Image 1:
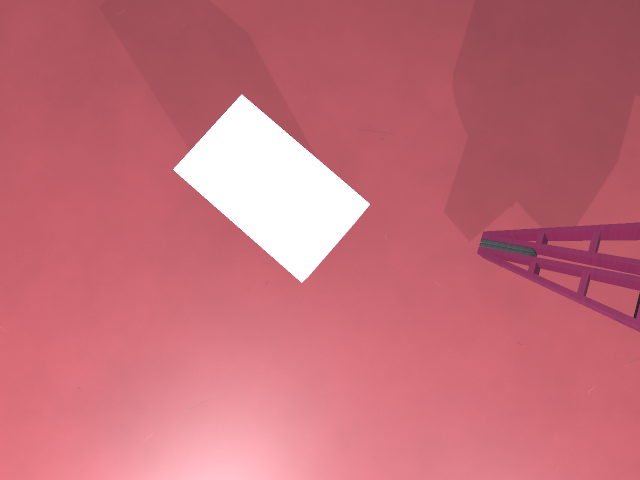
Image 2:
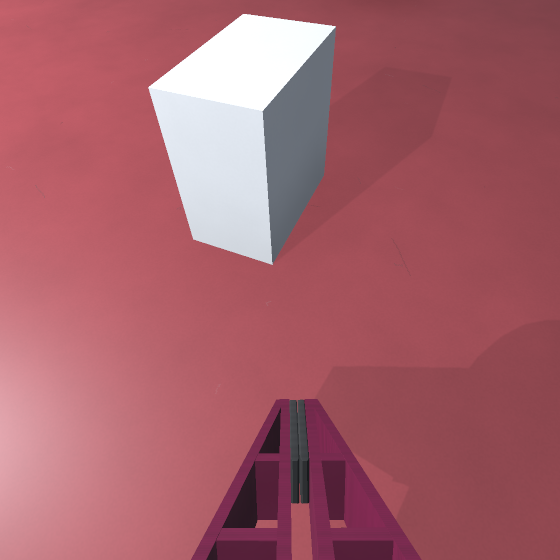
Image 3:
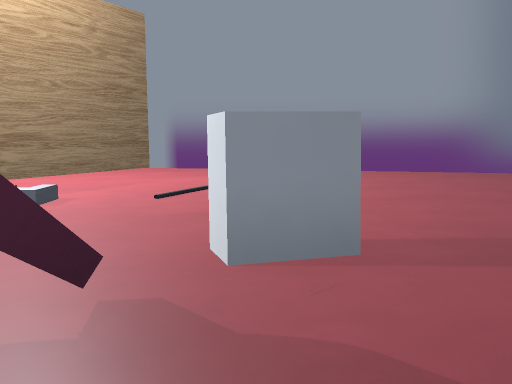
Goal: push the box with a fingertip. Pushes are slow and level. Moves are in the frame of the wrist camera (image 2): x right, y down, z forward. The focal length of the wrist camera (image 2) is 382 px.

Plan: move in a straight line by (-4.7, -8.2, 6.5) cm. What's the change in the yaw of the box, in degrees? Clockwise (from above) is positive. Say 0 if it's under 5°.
32

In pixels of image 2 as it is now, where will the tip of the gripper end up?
(189, 189)

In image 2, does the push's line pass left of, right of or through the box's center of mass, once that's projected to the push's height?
Left of it

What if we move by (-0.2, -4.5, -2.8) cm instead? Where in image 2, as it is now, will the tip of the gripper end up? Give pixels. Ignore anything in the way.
(292, 259)

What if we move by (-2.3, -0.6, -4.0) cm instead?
(185, 465)
